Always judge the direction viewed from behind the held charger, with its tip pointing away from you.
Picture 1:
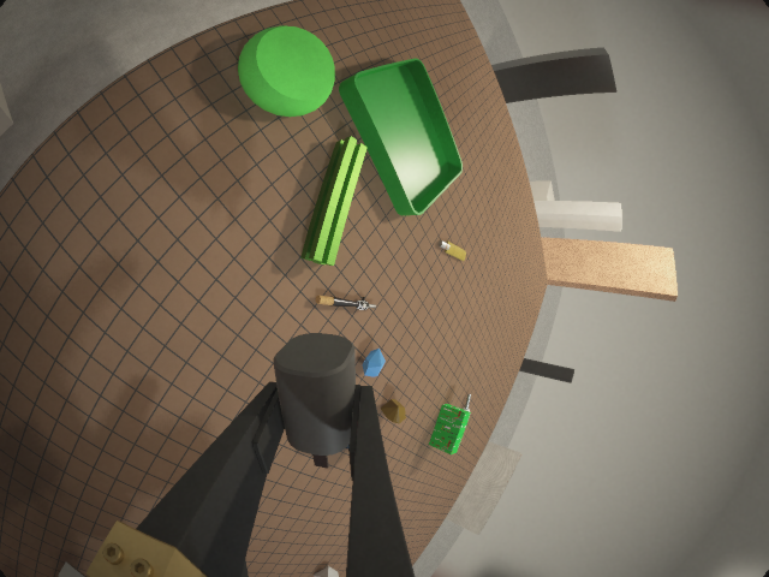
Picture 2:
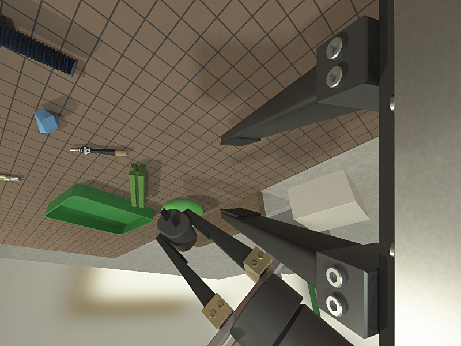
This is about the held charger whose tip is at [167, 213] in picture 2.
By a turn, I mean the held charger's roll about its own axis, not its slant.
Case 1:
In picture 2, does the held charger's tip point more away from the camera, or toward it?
toward

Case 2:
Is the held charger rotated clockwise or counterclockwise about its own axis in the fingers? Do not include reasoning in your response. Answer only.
clockwise
